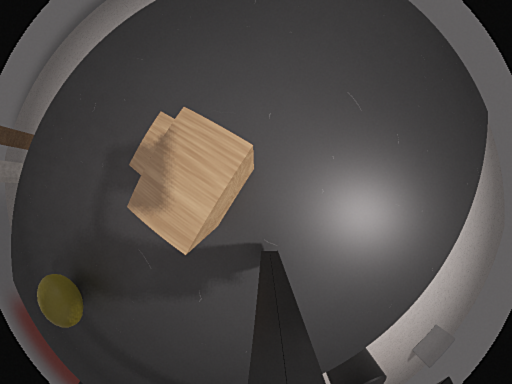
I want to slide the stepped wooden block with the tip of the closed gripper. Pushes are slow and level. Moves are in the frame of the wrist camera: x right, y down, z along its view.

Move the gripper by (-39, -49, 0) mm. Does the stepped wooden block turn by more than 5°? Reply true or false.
false
